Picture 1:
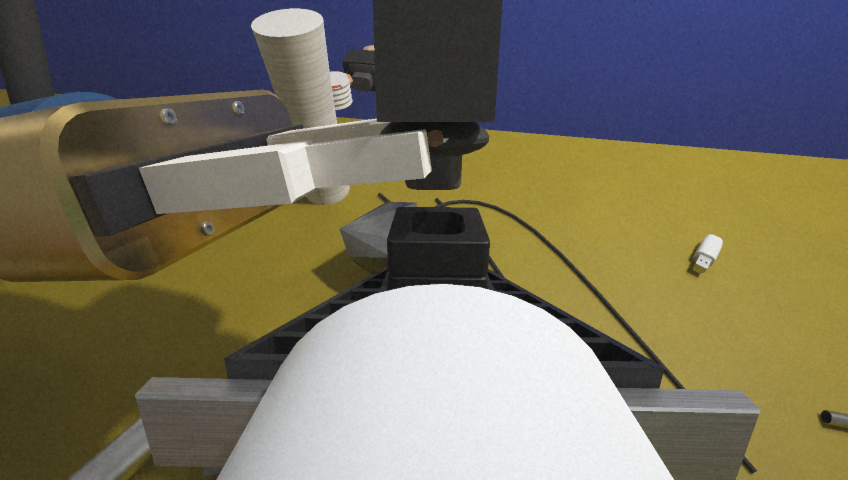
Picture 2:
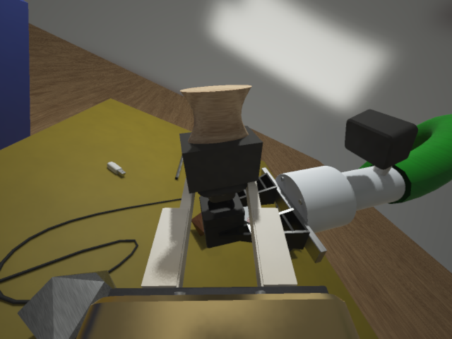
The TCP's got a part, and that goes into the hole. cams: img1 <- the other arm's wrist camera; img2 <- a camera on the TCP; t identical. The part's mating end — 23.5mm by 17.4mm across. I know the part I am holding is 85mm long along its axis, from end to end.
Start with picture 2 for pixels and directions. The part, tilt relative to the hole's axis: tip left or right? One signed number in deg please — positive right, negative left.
0.0

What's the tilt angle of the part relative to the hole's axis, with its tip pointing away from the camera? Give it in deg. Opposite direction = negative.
0.0

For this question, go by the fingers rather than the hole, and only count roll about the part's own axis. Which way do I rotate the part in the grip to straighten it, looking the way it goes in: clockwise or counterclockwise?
clockwise

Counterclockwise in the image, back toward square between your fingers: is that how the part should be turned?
No

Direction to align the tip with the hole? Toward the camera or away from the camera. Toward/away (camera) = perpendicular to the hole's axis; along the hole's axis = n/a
away

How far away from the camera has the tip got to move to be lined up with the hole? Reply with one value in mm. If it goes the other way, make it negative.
1.9

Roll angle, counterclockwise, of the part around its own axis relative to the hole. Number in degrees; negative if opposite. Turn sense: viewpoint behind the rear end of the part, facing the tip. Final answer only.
1.0
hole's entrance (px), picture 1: (437, 222)
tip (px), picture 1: (432, 181)
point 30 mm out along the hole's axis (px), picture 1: (439, 130)
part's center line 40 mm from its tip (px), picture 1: (434, 46)
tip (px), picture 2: (221, 194)
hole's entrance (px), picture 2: (221, 203)
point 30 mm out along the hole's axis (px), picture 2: (220, 178)
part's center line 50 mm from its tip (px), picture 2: (219, 142)
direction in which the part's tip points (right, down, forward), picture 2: [0.01, 0.81, 0.59]
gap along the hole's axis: 13.7 mm
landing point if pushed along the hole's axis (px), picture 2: (221, 205)
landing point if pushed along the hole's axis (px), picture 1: (432, 222)

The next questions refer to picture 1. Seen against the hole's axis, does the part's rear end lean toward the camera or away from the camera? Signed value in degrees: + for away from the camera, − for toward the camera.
0.0
